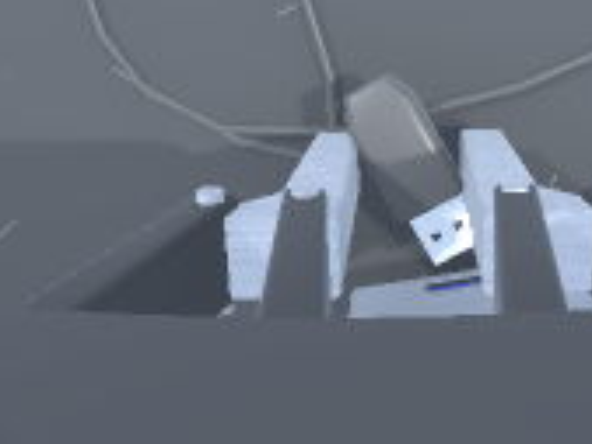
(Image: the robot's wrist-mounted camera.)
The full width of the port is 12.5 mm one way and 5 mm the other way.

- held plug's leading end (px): [459, 249]
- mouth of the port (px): [456, 283]
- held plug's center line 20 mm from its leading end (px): [414, 170]
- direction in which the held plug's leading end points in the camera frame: [0.49, 0.87, 0.09]
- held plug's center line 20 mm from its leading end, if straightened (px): [445, 160]
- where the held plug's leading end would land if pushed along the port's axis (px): [463, 270]
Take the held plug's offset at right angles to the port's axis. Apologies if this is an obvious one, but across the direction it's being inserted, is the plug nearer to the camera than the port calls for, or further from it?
further
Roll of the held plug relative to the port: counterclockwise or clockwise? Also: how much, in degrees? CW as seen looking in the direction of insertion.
Can't tell exactly from this view: probably between 21.0 degrees clockwise and 9.0 degrees counterclockwise. I'd look again from closer, or from another side.
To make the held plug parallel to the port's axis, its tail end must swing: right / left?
right
